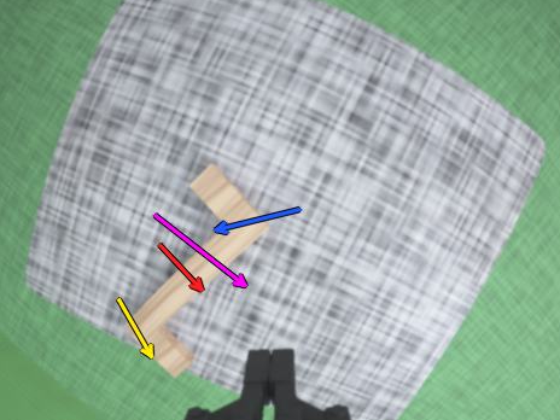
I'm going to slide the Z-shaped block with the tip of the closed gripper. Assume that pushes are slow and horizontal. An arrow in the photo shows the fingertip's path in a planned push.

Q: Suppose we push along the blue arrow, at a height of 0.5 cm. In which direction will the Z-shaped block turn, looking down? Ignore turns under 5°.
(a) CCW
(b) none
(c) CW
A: a

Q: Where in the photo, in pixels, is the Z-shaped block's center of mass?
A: (190, 278)

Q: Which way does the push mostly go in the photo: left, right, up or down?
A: left

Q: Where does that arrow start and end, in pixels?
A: From (299, 209) to (216, 230)
